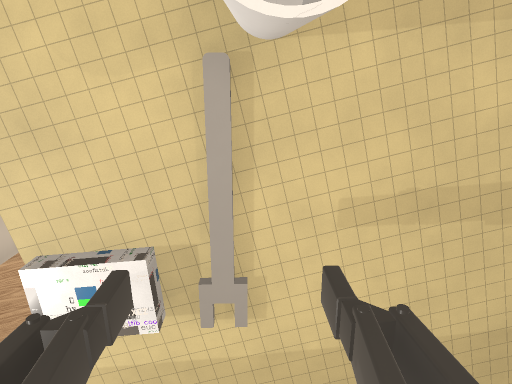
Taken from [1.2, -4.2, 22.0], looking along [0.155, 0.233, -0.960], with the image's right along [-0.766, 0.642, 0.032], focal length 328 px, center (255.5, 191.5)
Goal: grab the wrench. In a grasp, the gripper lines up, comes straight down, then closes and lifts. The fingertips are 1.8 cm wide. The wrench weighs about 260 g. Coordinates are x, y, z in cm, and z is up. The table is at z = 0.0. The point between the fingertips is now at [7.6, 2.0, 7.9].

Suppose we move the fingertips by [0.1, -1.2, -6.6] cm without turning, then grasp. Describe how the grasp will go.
The fingers miss it, and close on air.
